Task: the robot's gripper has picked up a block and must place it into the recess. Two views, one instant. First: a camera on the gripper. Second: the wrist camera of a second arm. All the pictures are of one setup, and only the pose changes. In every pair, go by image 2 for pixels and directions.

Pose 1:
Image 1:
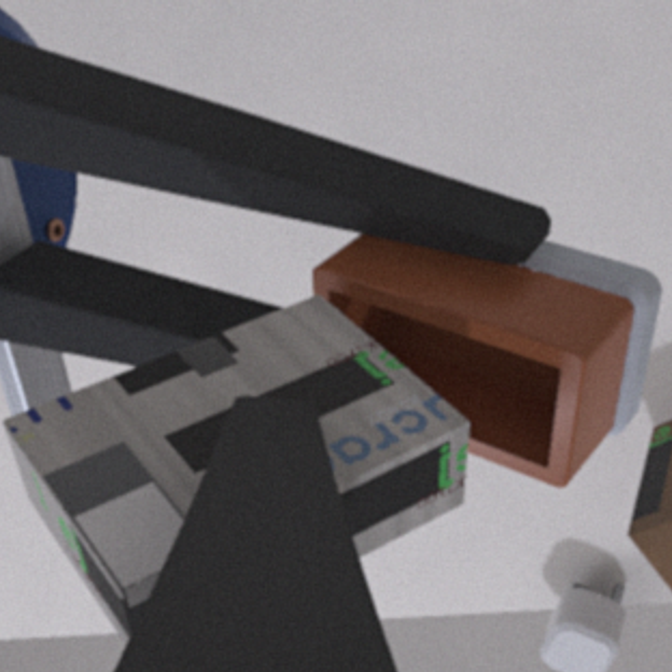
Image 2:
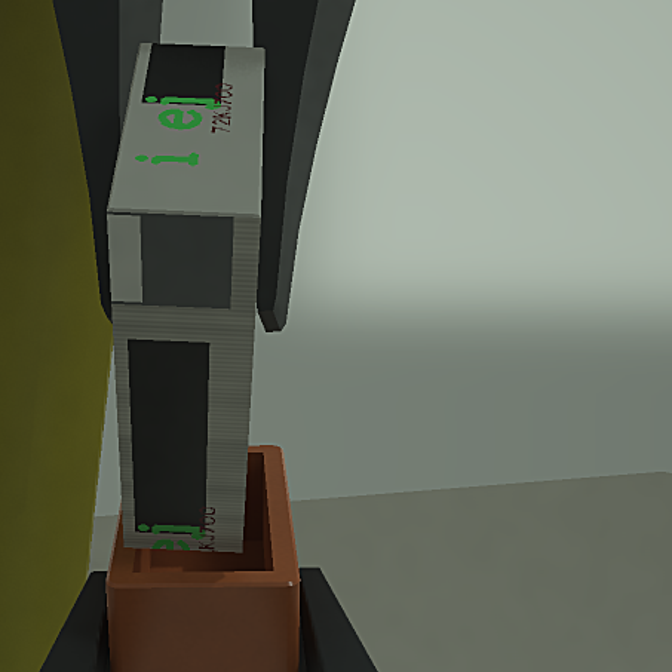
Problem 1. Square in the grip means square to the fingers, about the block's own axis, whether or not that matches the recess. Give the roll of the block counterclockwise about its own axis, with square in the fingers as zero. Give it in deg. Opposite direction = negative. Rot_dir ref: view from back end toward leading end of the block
+4

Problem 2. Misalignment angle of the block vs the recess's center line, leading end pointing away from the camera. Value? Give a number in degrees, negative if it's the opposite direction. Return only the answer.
+22

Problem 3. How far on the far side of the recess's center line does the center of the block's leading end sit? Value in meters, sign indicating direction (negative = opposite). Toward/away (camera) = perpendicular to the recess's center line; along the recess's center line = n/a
-0.0022

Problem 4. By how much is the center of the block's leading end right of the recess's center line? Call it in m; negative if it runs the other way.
-0.0018

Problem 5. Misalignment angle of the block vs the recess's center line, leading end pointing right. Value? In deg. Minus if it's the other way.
-1
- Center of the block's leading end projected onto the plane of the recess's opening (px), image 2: (192, 512)
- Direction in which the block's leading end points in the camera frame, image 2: [-0.03, 0.72, 0.70]

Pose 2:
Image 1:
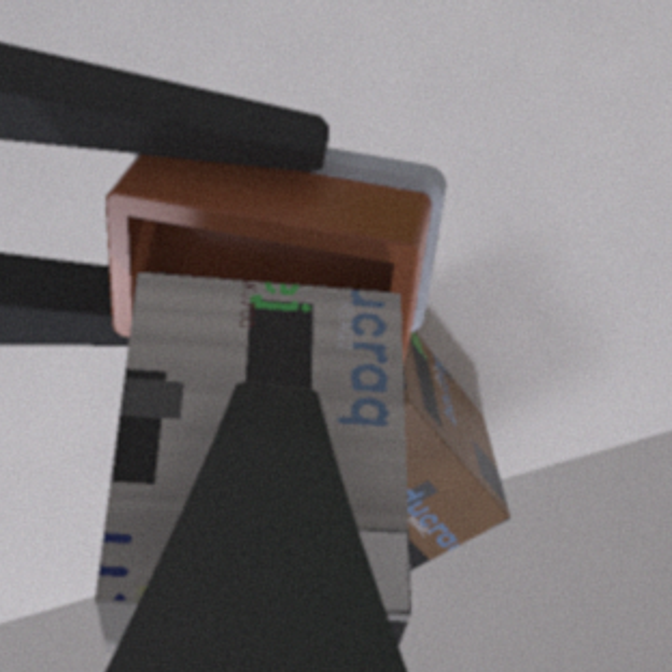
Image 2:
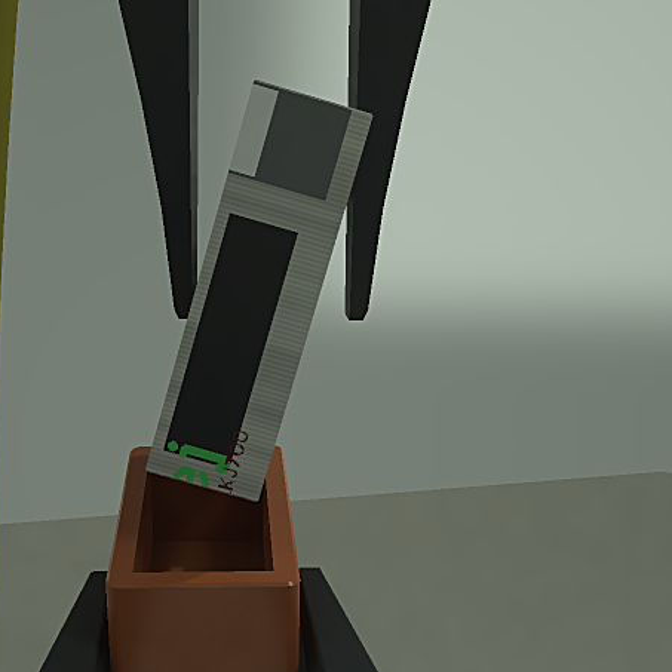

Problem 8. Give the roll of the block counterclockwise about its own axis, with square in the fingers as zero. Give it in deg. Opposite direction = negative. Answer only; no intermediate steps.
+2

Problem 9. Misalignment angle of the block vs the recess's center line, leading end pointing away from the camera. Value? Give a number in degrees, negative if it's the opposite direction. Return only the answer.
-11

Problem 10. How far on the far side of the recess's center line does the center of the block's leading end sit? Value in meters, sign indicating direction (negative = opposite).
+0.0030

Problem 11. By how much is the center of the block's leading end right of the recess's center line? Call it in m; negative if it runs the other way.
+0.0002

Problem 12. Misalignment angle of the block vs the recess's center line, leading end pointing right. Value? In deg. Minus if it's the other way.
-17
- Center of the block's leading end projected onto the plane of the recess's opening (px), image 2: (205, 496)
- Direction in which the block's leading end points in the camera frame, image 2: [-0.27, 0.95, 0.18]

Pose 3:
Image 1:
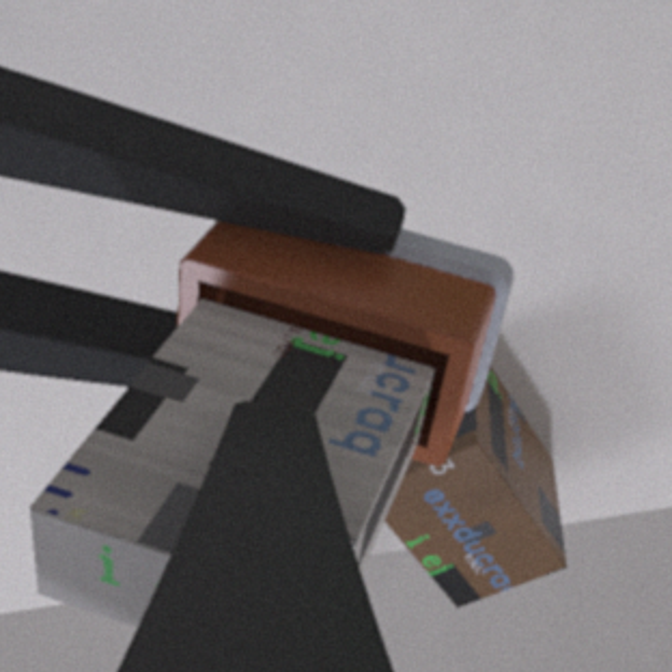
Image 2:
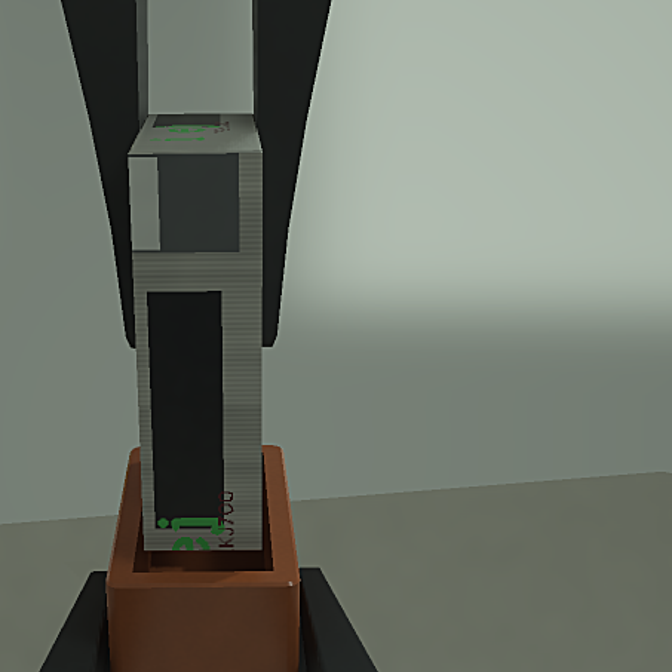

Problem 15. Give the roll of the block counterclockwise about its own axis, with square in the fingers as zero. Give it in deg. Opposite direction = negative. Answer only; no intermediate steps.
0

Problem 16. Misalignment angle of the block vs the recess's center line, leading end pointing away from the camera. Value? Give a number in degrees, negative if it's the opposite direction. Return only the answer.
0

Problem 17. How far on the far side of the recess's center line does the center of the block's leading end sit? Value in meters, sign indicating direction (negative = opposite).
0.0000

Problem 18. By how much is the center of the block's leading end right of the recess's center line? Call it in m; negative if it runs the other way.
0.0000

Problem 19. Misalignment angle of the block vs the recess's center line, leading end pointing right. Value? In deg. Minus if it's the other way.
0
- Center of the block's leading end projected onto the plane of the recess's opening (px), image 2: (205, 505)
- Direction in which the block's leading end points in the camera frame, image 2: [0.01, 0.93, 0.38]

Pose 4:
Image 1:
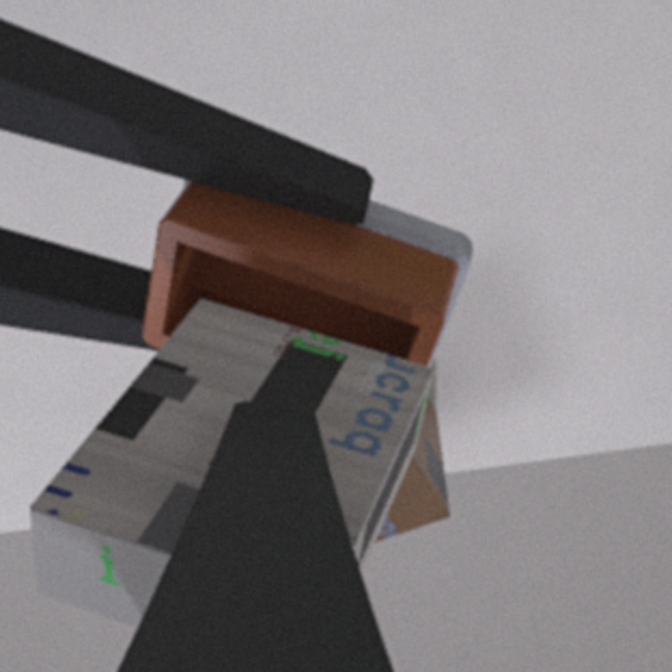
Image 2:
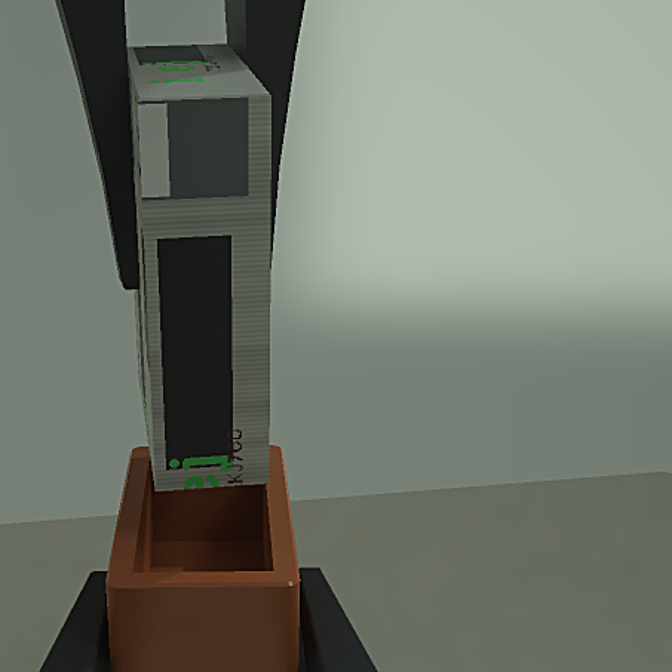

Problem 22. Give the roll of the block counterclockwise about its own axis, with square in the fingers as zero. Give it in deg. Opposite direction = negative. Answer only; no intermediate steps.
0

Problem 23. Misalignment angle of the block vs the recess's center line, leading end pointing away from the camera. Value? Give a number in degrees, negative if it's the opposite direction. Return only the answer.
+5

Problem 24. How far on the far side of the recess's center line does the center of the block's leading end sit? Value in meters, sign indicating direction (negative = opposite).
+0.0061

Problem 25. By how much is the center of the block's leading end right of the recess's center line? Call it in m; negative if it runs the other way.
-0.0008

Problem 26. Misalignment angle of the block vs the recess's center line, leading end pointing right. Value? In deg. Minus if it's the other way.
0
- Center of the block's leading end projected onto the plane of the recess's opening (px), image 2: (199, 487)
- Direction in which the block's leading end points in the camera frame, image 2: [0.01, 0.89, 0.46]

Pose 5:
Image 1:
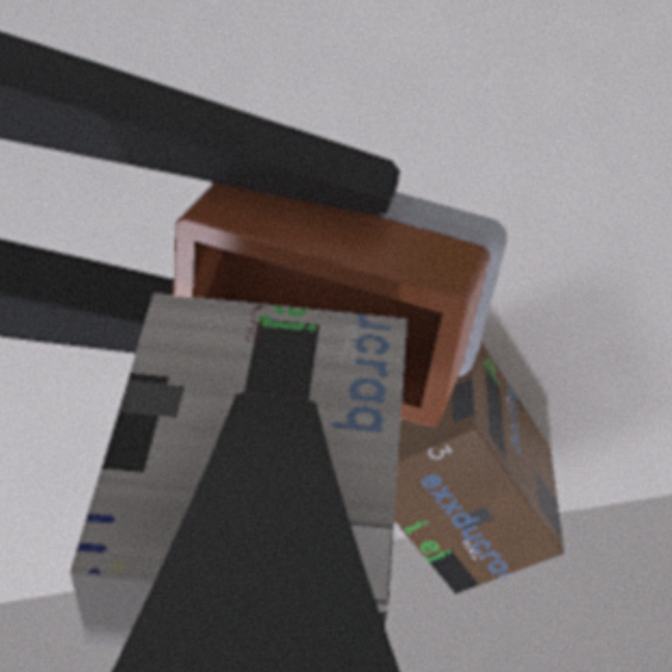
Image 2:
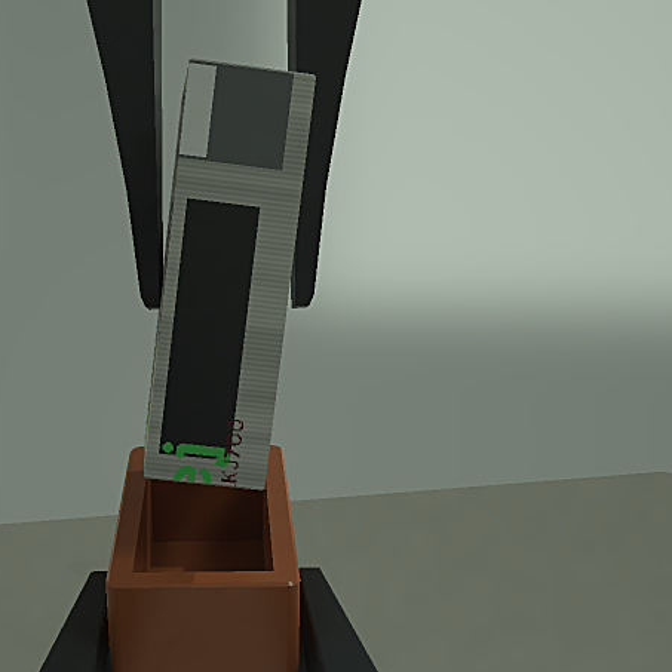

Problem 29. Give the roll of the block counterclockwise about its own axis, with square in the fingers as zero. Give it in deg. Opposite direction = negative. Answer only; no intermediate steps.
+4

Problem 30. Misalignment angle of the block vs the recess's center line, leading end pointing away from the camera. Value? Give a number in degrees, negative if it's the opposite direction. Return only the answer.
-14

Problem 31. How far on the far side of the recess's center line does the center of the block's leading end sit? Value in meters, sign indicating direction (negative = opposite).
-0.0021

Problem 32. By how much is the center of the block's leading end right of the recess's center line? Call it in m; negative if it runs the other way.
-0.0008

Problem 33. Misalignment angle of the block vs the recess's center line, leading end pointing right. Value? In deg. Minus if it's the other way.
-8
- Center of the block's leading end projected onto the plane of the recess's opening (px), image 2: (199, 512)
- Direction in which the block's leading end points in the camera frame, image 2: [-0.12, 0.98, 0.14]

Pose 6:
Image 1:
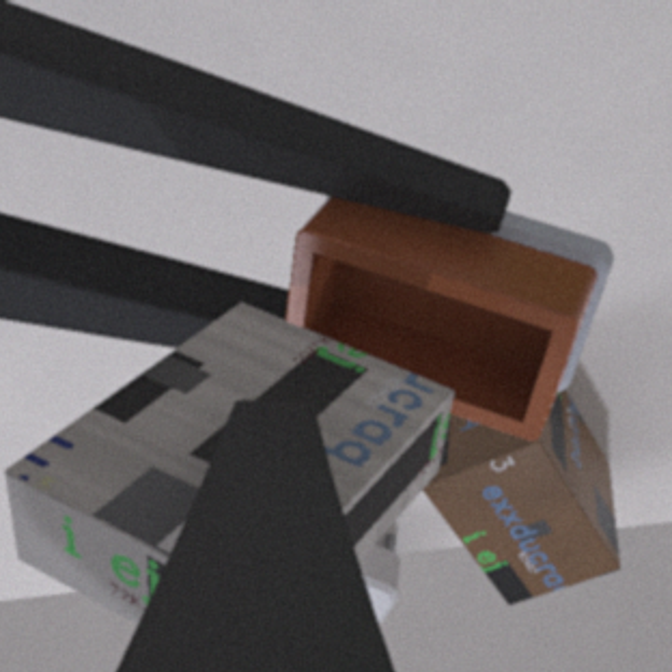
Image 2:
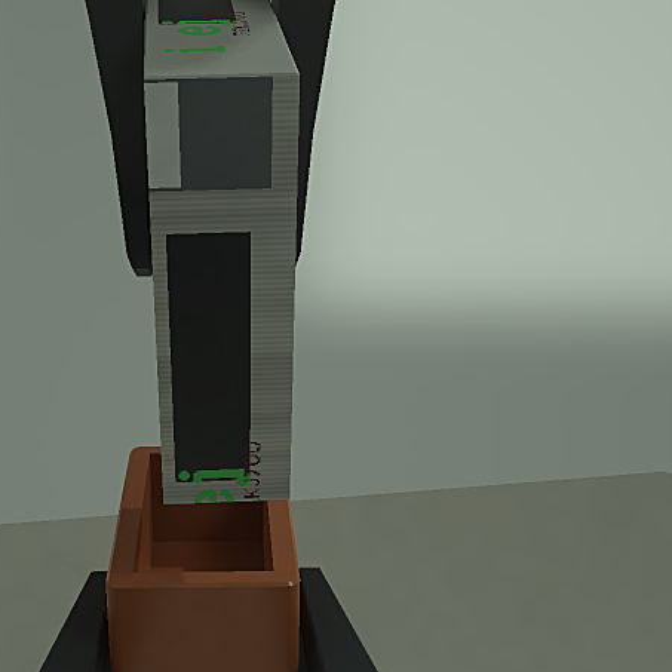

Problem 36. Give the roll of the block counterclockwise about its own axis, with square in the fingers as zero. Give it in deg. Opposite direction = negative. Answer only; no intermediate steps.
+2

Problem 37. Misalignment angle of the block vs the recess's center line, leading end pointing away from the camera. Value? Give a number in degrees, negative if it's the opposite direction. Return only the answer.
+10

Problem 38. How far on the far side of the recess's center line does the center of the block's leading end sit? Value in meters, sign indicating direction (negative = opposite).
-0.0074

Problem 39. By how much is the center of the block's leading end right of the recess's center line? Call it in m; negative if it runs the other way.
+0.0021

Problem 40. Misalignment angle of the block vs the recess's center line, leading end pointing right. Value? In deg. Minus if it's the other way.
0
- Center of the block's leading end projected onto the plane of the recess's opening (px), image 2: (220, 529)
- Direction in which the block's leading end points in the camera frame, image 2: [0.01, 0.84, 0.53]
